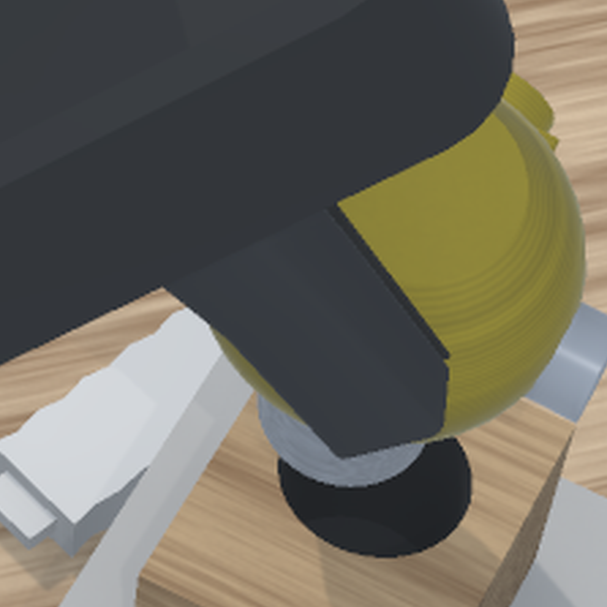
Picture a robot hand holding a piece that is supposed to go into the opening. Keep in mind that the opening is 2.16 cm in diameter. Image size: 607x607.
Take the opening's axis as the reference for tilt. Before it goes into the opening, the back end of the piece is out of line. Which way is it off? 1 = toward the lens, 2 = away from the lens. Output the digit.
1
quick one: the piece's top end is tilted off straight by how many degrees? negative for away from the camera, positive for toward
+9°
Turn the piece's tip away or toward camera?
toward
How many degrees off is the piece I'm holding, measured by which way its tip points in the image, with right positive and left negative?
-2°
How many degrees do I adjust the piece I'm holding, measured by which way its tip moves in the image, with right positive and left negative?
2°
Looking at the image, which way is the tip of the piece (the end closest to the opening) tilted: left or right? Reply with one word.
left
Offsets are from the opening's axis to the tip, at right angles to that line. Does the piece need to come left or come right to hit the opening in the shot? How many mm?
Right, 5 mm
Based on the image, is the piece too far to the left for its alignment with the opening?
Yes
